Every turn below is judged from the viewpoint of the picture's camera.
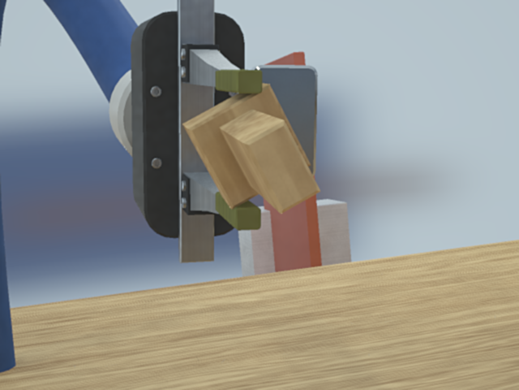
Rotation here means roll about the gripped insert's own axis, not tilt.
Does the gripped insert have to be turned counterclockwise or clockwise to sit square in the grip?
clockwise
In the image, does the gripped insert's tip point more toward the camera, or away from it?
toward
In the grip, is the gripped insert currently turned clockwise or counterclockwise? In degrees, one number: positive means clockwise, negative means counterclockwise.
-28.5
